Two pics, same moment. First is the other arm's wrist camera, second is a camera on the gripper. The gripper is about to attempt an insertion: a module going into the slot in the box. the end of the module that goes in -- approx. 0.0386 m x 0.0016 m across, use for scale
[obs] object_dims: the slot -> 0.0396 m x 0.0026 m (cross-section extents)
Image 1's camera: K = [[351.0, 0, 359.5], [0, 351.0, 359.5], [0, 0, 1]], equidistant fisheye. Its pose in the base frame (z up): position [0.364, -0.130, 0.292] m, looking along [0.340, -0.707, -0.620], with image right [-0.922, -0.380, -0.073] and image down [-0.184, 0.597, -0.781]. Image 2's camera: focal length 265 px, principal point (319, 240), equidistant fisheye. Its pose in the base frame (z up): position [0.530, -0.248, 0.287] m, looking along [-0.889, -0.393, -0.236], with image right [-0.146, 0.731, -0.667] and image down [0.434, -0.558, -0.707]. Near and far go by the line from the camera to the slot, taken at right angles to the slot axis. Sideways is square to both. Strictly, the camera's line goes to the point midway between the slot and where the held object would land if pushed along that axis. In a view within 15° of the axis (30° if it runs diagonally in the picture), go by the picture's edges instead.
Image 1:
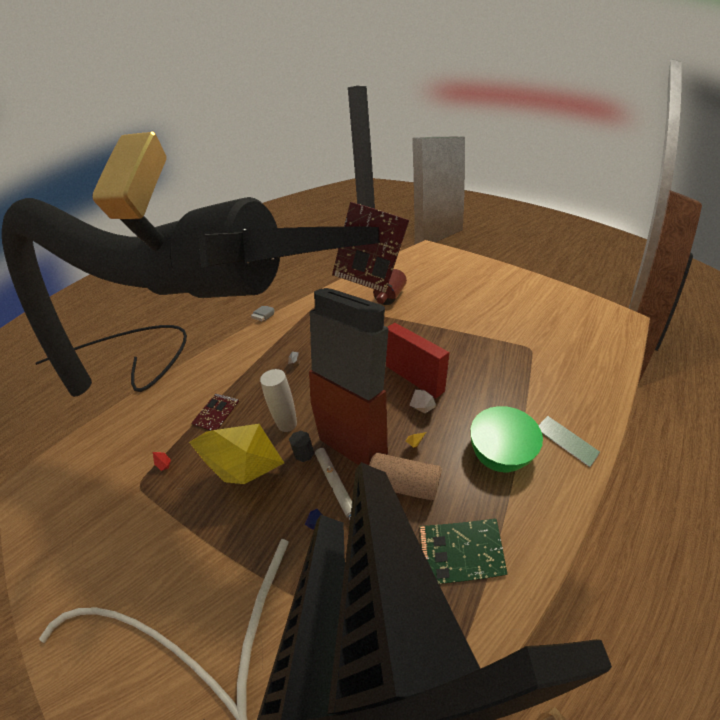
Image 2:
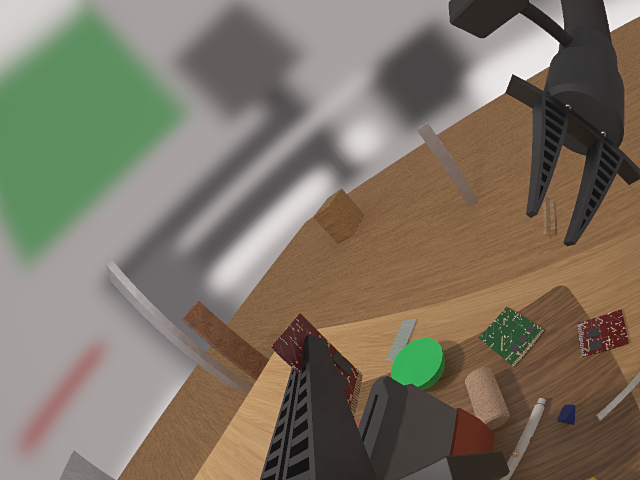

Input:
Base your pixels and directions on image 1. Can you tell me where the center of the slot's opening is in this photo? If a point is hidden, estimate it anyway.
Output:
(347, 298)
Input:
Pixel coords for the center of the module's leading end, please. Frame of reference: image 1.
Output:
(358, 283)
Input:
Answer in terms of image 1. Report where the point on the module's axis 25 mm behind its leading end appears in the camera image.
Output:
(368, 250)
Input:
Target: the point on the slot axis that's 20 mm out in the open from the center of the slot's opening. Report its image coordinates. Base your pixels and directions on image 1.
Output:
(348, 271)
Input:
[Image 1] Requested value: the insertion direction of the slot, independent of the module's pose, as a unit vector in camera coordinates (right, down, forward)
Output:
[-0.04, 0.86, 0.51]
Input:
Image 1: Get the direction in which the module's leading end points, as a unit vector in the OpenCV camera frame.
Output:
[-0.25, 0.77, 0.59]
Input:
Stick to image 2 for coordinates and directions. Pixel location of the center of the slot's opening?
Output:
(367, 425)
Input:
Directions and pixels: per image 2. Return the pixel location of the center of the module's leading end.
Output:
(358, 395)
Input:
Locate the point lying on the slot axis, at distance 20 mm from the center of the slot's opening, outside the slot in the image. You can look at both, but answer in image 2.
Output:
(339, 412)
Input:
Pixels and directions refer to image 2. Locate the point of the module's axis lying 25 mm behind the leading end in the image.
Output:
(325, 365)
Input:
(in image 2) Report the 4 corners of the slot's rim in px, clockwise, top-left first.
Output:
(375, 394), (378, 394), (357, 458), (354, 457)
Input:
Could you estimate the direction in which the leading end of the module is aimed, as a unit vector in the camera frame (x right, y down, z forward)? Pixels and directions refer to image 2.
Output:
[0.69, 0.72, -0.09]
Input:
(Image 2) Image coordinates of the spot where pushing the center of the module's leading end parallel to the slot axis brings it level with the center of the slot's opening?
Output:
(377, 405)
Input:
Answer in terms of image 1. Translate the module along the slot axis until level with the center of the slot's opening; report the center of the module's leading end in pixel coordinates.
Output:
(357, 303)
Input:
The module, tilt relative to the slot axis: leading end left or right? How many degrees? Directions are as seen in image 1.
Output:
left, 12°
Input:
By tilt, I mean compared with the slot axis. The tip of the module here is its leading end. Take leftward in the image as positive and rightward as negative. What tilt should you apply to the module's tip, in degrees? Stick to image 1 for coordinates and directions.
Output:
-12°
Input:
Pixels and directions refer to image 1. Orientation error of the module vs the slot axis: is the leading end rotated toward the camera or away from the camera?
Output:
away
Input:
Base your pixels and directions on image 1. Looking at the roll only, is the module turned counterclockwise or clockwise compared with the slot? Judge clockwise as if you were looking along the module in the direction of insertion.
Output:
counterclockwise
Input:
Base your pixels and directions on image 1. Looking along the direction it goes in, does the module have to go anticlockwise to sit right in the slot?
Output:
No
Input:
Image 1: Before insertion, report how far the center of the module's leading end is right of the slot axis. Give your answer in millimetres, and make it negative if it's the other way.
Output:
+7
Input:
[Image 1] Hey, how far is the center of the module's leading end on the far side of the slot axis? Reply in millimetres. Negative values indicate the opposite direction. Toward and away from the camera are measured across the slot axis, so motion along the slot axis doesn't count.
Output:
-10
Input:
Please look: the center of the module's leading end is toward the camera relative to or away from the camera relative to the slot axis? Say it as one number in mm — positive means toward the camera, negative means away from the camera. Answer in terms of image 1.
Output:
+10
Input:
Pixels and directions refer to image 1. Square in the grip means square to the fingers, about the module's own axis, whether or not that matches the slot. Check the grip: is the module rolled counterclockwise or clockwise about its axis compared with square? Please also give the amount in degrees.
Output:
counterclockwise, 7°
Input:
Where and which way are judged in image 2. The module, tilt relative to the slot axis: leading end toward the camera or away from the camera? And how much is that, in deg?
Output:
toward, 8°
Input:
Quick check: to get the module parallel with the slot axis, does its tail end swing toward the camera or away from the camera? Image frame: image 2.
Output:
toward
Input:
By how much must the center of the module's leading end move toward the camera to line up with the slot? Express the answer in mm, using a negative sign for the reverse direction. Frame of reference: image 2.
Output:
+1
